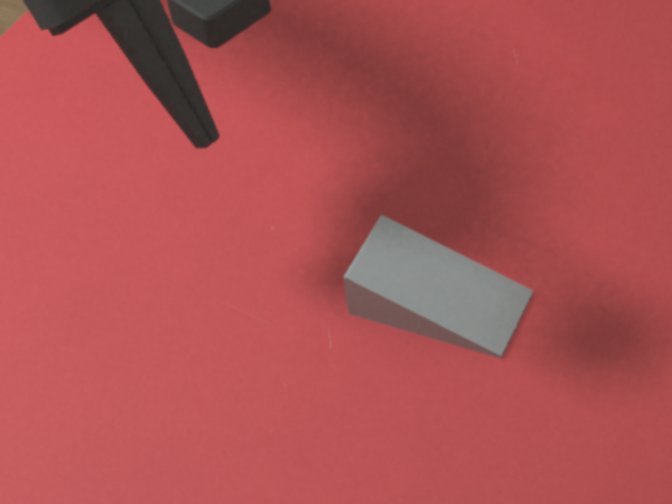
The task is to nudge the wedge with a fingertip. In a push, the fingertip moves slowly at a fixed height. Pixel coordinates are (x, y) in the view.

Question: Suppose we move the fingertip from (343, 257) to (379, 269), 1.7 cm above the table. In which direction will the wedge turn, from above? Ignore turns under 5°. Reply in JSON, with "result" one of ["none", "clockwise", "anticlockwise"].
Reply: {"result": "none"}
